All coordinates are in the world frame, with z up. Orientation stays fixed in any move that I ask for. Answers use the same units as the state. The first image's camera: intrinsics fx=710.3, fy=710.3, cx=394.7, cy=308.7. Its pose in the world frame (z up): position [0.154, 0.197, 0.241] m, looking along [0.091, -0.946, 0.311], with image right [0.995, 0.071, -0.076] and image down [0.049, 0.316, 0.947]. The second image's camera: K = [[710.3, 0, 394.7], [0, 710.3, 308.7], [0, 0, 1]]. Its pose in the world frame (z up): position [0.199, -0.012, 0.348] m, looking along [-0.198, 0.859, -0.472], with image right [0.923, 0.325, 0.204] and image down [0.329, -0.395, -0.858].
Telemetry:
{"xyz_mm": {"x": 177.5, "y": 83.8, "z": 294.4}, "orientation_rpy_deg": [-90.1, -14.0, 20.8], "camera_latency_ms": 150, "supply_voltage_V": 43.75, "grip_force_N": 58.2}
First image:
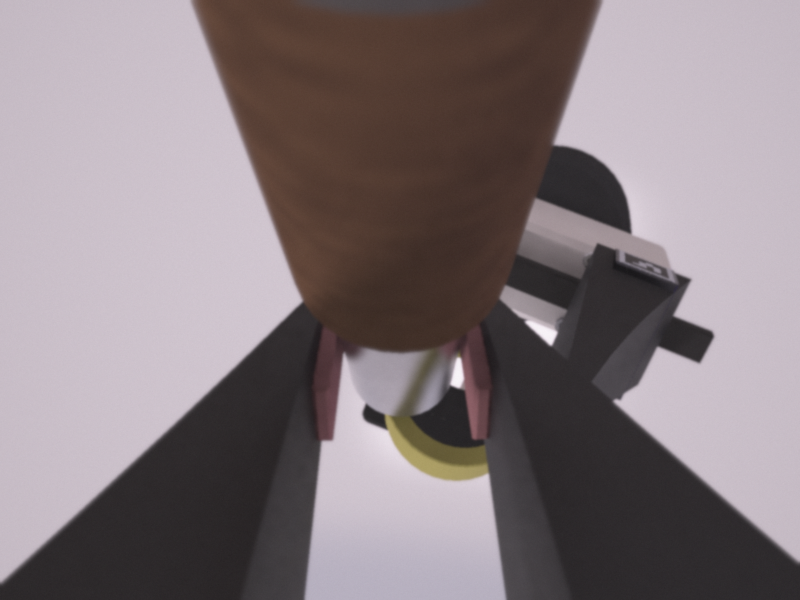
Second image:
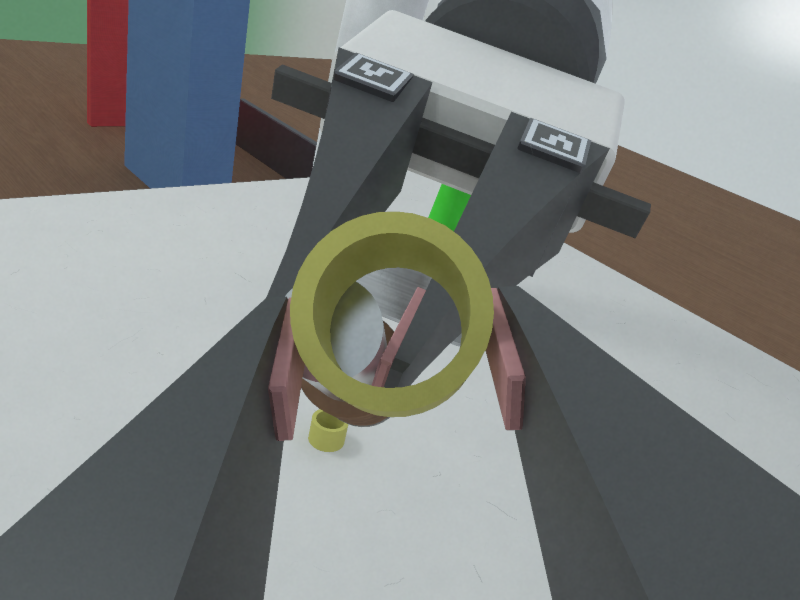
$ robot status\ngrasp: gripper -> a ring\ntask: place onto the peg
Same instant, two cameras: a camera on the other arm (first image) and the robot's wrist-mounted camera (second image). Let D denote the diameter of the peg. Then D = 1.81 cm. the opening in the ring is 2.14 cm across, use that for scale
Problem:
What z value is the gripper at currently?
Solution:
294.4
